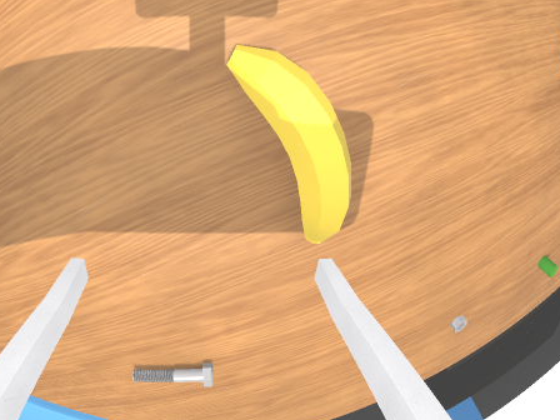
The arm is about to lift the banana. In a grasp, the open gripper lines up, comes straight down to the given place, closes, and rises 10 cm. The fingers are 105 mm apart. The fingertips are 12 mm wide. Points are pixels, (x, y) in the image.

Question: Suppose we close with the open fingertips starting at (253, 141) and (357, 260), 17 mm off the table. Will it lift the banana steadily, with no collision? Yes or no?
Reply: No
